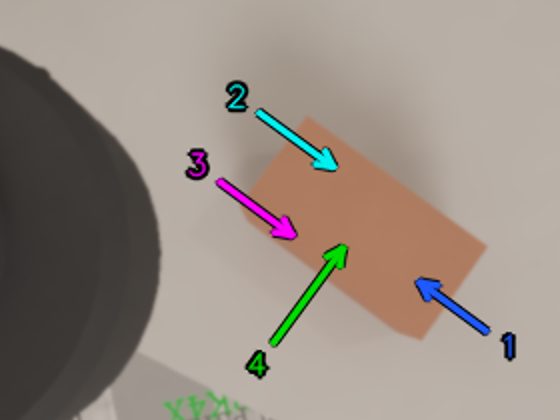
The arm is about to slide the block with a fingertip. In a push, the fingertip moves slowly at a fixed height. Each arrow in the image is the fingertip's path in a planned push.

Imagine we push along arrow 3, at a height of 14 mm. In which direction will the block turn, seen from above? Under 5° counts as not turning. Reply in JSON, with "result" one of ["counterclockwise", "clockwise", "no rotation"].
{"result": "counterclockwise"}
